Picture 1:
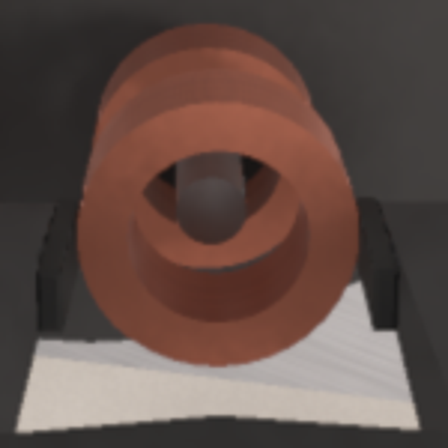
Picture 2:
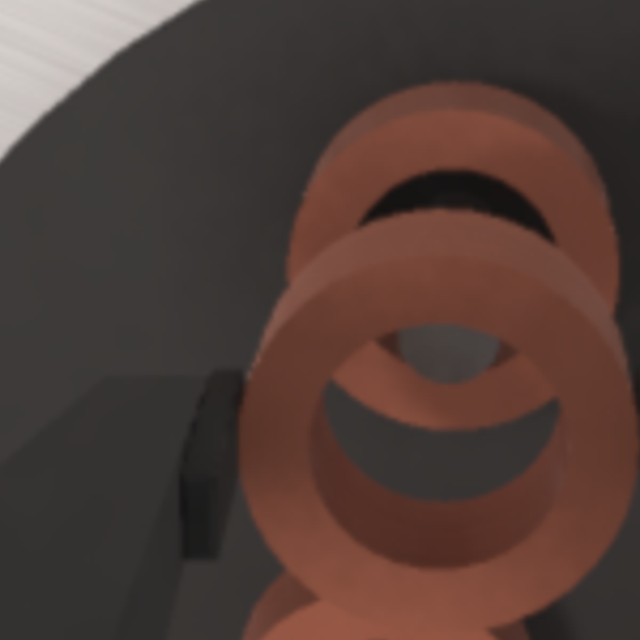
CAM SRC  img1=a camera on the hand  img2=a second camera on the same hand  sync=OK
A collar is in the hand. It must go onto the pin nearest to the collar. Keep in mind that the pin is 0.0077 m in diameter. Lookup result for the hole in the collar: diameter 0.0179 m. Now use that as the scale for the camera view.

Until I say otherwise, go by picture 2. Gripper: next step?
It's lined up and straight, so guide it straight on.
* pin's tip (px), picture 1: (211, 211)
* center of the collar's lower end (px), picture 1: (216, 194)
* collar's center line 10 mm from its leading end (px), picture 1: (218, 226)
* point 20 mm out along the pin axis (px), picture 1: (216, 281)
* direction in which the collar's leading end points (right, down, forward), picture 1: [-0.05, -0.30, 0.95]
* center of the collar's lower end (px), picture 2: (442, 389)
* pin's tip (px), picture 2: (449, 335)
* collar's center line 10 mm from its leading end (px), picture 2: (439, 433)
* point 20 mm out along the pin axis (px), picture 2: (443, 421)
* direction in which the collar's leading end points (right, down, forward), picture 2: [-0.01, -0.27, 0.96]
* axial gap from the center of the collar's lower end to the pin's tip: 3.4 mm
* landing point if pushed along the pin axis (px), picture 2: (443, 375)
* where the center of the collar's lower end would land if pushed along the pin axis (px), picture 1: (215, 184)

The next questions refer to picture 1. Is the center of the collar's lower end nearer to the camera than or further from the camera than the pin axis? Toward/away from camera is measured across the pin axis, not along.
nearer

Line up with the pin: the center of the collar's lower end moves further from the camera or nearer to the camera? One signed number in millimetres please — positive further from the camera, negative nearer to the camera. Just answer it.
3.1
